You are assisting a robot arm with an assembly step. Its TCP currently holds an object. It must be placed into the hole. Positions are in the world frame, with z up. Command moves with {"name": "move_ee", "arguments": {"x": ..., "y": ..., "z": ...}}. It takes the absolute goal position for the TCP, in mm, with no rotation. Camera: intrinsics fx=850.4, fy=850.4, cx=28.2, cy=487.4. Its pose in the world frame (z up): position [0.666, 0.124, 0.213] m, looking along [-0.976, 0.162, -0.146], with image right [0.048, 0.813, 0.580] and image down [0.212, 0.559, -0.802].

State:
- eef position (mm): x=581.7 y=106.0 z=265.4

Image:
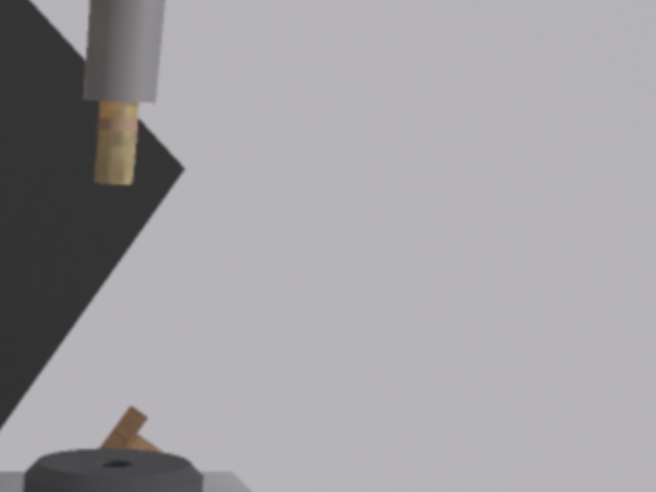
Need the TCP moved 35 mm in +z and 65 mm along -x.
{"name": "move_ee", "arguments": {"x": 516.7, "y": 106.0, "z": 300.4}}
